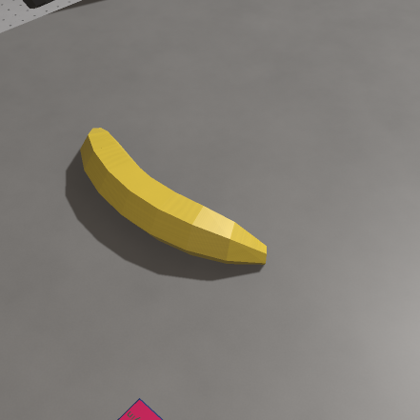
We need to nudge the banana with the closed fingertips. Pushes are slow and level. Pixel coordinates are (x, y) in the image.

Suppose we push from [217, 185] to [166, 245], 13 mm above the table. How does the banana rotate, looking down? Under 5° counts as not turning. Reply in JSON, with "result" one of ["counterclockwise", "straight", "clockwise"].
{"result": "clockwise"}
